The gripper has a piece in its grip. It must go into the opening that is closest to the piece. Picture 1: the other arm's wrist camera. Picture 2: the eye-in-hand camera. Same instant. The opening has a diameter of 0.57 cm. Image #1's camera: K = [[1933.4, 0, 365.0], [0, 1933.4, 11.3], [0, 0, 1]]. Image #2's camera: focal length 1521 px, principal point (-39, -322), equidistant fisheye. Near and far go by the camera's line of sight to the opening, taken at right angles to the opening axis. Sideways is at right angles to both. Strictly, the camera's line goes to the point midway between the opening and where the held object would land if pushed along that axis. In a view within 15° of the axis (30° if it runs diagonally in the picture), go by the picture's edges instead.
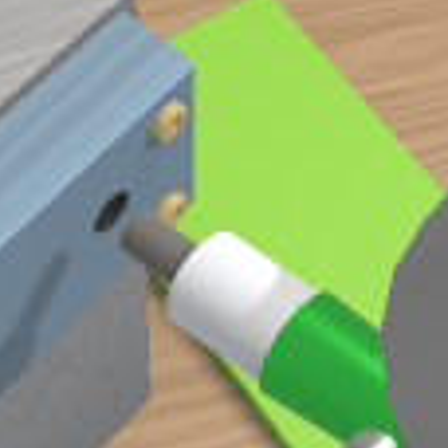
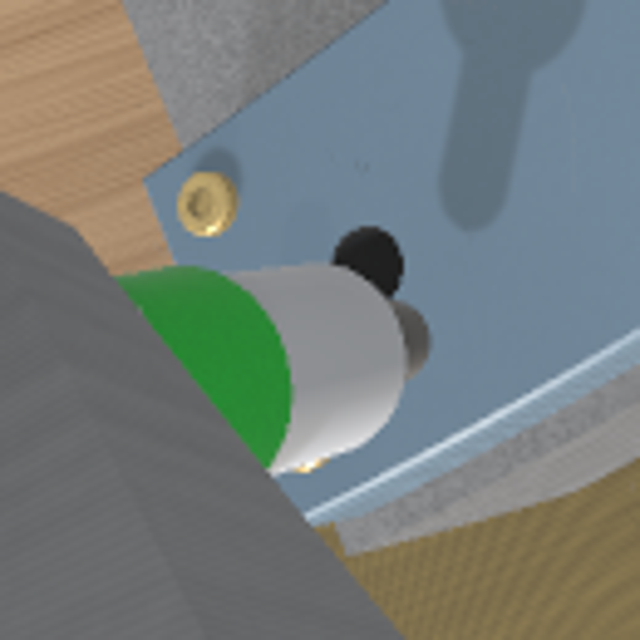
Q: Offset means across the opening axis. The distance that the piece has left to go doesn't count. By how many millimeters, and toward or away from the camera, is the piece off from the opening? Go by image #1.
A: 8.2 mm toward the camera.
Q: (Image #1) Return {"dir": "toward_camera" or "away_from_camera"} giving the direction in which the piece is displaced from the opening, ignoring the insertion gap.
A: {"dir": "toward_camera"}
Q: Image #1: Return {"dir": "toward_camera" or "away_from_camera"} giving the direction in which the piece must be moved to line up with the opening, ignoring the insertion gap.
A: {"dir": "away_from_camera"}
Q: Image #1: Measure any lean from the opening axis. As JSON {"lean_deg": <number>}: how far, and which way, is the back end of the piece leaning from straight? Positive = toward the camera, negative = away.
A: {"lean_deg": 5}
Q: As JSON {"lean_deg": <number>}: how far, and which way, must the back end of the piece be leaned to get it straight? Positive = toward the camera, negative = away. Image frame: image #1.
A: {"lean_deg": -5}
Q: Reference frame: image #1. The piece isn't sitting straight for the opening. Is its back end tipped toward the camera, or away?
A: Toward
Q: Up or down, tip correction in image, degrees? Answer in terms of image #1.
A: Up 2°
